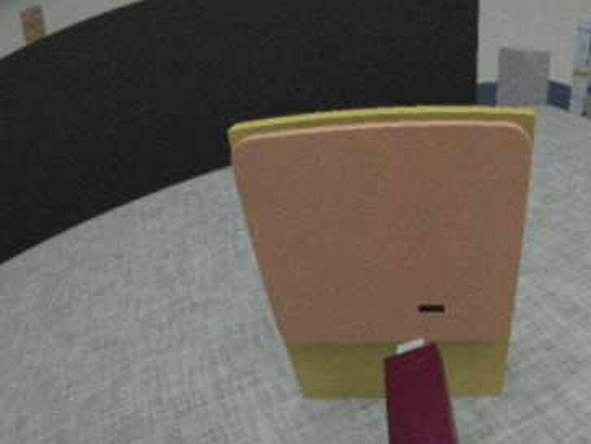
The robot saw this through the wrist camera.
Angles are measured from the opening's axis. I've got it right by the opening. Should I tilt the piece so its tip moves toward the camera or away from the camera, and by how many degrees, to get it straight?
Tip toward the camera, 1.9°
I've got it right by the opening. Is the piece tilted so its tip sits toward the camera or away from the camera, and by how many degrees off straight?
Tip away from the camera, 1.9°
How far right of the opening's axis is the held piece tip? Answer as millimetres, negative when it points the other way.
-6
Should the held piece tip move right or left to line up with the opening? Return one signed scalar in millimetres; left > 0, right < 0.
-6
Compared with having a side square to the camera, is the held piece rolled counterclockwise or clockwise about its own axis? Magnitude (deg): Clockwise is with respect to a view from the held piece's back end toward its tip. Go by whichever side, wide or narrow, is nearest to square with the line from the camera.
counterclockwise, 14.2°
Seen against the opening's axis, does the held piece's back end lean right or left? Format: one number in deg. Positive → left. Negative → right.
-6.1
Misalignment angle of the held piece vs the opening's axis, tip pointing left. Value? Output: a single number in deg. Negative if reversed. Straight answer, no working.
6.1
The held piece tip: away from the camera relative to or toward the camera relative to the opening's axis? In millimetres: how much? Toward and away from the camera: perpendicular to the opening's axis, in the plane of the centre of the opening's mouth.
away, 1 mm
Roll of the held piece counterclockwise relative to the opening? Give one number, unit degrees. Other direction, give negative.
16.6
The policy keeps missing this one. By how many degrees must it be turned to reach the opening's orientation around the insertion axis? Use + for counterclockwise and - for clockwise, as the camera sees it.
-16.6°
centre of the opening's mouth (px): (431, 308)
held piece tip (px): (411, 344)
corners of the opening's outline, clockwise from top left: (417, 305), (444, 304), (444, 311), (418, 312)
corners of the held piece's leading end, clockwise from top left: (396, 345), (422, 337), (425, 343), (400, 351)
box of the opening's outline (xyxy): [417, 304, 444, 312]
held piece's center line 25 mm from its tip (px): (420, 417)
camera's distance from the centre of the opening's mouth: 12.9 cm
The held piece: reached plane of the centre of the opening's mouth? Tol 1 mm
no
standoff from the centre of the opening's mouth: 14 mm
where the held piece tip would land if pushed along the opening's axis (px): (412, 311)
